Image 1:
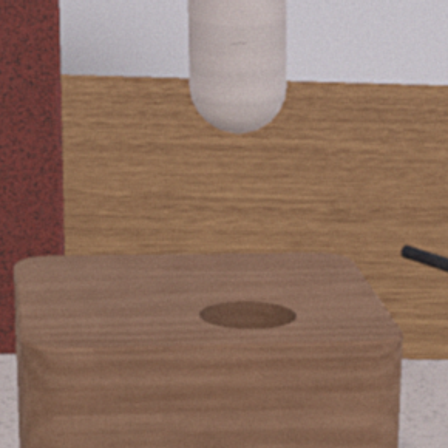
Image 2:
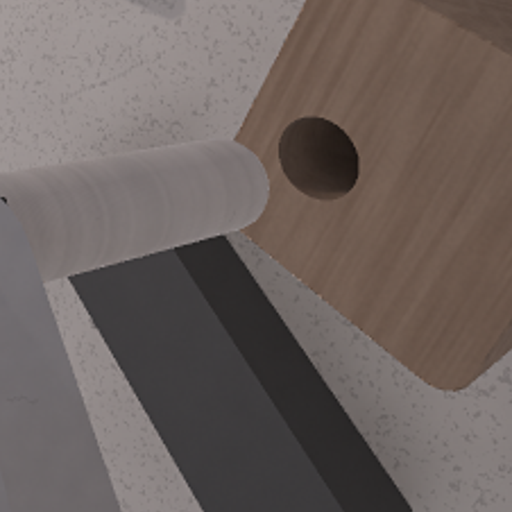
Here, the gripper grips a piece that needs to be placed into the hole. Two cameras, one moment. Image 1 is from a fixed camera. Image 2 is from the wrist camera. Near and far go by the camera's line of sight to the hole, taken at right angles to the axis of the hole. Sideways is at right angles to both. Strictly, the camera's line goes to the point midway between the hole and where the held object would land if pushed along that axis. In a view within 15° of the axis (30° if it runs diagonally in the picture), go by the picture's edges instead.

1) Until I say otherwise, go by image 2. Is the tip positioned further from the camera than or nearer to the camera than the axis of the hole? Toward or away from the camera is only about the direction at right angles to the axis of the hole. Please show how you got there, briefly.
Image 2: tip at [244, 179], hole at [317, 158]
Image 1: tip at [238, 130], hole at [247, 315]
Let g be the gap along the axis, d the offset away from image 2's camera, and s the offset downward in image 2
s ≈ -0.5 mm
In image 2 it looks 9.4 mm out along the axis: 0.47 g + 0.88 d = 9.4
In image 1 it looks 21.8 mm out along the axis: 0.96 g - 0.13 d + 0.25 s = 21.8
Solving: g = 22.6 mm, d = -1.4 mm
=> Nearer

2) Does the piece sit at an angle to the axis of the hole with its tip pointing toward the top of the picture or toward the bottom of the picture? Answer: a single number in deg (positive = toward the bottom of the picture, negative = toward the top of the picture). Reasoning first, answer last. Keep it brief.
Tip at [244, 179]
30 mm back along its center line: [99, 210]
If it were straight, that would be at [106, 225]
The difference has a component of 16.8 px toward the top of the picture
At about 9.63 px/mm, that's 16.8 / 9.63 = 1.7 mm
Its back end leans asin(1.7 / 30) = 3° that way, so its tip points toward the bottom of the picture
=> 3

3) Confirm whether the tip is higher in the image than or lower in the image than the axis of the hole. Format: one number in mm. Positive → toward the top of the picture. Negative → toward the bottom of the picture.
0.5
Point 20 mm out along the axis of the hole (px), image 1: [250, 154]
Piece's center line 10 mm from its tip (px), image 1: [237, 47]
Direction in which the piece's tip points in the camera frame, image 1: [-0.03, 0.91, 0.41]
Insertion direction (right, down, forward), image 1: [-0.04, 0.93, 0.35]
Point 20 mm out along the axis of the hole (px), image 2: [248, 181]
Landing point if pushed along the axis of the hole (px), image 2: [324, 152]
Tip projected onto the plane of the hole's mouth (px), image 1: [236, 314]
